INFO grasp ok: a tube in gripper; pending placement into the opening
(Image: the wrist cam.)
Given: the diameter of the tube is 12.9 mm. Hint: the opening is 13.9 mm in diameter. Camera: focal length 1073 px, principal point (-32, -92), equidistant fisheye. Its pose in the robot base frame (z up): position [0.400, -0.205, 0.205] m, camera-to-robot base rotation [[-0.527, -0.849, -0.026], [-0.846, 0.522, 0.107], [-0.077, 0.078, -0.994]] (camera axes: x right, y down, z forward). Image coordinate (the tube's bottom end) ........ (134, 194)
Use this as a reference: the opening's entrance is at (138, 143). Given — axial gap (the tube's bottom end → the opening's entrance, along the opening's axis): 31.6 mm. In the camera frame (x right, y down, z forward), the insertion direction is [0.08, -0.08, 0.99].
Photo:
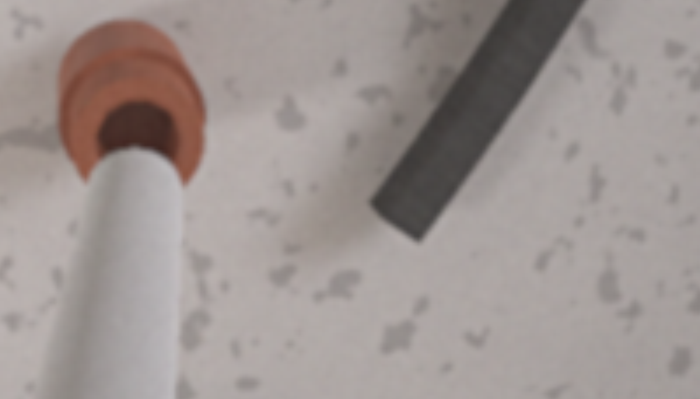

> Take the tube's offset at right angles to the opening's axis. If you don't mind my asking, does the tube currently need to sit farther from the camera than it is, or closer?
farther
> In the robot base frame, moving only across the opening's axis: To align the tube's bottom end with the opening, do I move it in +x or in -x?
-x
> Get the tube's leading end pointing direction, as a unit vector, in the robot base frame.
[-0.02, -0.13, -0.99]
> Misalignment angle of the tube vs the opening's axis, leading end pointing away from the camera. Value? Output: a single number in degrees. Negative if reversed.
-1.4
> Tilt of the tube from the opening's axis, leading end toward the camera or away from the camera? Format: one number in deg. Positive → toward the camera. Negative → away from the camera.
1.4
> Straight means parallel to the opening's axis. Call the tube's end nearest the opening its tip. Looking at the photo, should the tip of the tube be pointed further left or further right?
It should be pointed further left.
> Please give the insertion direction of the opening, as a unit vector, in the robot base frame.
[0.00, 0.00, -1.00]
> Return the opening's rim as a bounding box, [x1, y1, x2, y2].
[96, 102, 180, 183]
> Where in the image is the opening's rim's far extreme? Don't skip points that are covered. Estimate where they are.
(147, 182)
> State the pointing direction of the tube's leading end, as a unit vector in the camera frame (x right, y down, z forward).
[0.20, -0.13, 0.97]
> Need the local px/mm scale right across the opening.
6.2
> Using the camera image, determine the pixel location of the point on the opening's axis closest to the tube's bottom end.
(156, 211)
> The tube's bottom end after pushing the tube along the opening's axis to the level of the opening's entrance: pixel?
(120, 128)
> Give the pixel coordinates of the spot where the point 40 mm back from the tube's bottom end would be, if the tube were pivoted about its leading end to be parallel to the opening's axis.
(162, 329)
